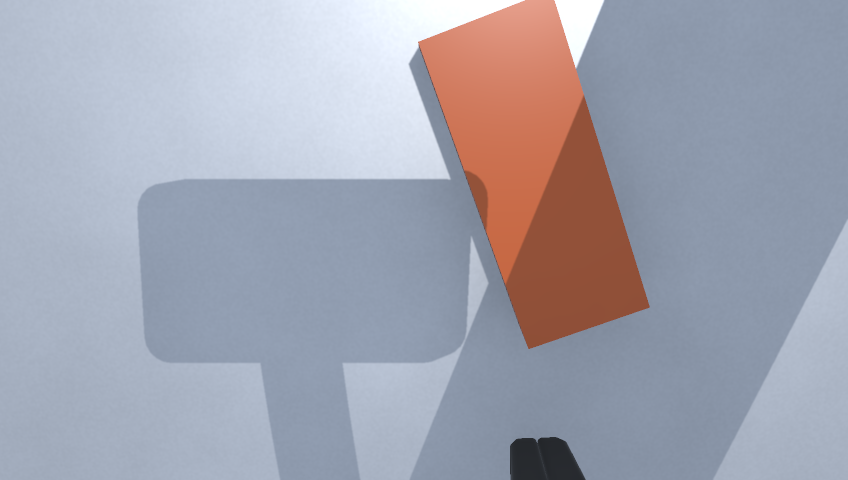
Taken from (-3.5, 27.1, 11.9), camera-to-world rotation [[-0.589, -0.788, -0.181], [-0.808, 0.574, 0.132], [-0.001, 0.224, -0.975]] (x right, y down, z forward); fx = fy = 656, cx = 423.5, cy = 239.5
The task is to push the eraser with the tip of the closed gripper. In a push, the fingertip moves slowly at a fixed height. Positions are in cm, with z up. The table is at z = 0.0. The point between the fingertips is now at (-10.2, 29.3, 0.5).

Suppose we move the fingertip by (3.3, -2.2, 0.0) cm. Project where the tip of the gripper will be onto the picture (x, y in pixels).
(533, 247)

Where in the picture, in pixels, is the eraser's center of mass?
(533, 175)

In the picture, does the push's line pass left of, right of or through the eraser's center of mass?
Through it

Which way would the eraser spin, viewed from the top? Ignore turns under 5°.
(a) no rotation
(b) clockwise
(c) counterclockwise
a

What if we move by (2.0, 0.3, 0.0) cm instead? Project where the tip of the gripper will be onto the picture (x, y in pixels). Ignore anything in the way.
(464, 377)
